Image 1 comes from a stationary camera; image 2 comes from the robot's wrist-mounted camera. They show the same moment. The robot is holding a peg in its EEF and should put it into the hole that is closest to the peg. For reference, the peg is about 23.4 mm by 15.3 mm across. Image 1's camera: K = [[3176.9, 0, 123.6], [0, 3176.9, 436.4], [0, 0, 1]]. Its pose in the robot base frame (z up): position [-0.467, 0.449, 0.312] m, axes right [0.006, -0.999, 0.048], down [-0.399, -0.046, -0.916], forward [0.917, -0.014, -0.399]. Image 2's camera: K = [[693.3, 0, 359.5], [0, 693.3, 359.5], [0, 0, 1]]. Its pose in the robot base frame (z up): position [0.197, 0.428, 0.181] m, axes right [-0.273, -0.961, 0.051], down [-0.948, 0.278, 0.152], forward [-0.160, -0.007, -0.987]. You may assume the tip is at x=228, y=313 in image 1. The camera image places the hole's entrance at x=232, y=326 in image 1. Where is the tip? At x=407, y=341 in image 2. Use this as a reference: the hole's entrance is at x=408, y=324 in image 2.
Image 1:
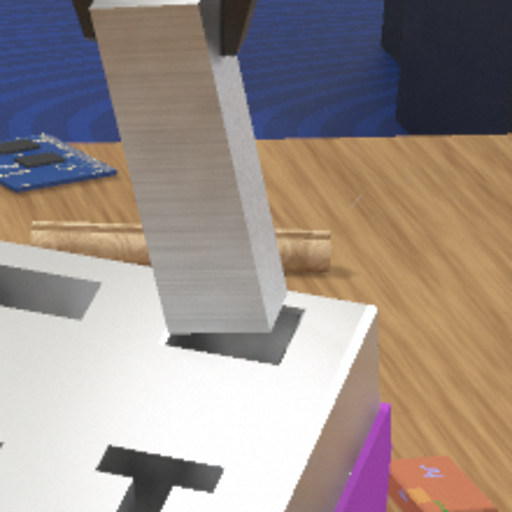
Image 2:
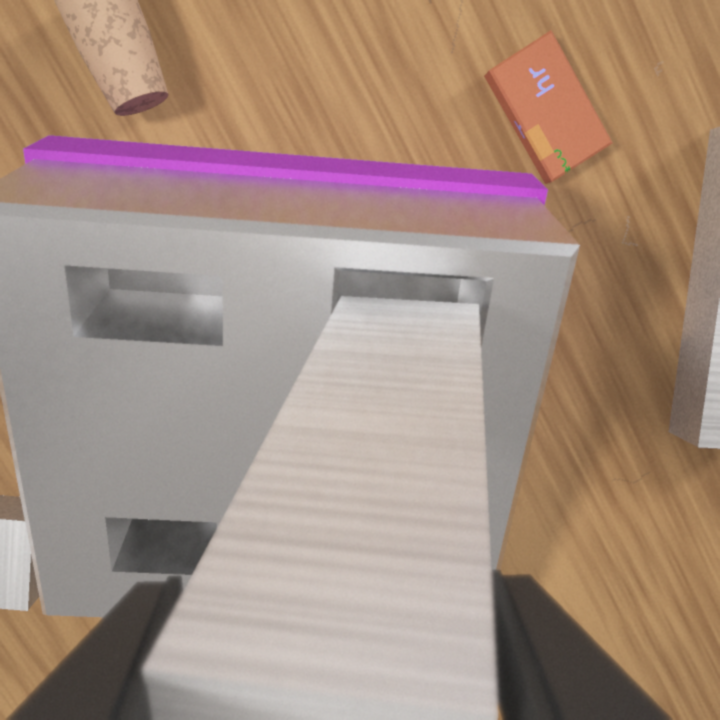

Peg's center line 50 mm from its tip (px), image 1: x=182, y=115
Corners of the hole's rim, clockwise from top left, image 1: x=190, y=291, x=301, y=311, x=276, y=362, x=163, y=342
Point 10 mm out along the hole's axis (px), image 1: x=230, y=291
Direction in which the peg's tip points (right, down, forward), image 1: [0.21, 0.81, 0.56]
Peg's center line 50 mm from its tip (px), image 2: x=370, y=512
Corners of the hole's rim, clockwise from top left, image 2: x=339, y=272, x=487, y=283, x=471, y=371, x=333, y=363
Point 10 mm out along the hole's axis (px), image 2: x=413, y=350
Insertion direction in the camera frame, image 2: [-0.02, -0.48, 0.88]
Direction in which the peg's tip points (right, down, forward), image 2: [0.14, -0.39, 0.91]
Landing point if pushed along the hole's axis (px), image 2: x=405, y=329
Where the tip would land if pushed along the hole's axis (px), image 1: x=229, y=329

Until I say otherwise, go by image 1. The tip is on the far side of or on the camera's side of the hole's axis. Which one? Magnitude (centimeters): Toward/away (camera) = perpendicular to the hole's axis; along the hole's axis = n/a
Camera's side, 0.10 cm

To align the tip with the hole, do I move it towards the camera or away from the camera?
Away

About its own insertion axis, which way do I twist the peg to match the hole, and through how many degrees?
Clockwise, through 4 degrees.

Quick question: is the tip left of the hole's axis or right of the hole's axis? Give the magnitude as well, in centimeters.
Left, 0.08 cm

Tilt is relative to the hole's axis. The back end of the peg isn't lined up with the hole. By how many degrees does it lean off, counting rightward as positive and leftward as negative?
-8°

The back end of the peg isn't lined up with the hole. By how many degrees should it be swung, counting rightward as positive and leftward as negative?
+8°

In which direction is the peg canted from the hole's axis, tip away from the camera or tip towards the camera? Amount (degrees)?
Towards, 8°

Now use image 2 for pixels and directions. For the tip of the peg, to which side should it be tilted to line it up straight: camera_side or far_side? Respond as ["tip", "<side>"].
["tip", "camera_side"]

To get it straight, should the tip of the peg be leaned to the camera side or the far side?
Lean it 7° to the camera side.
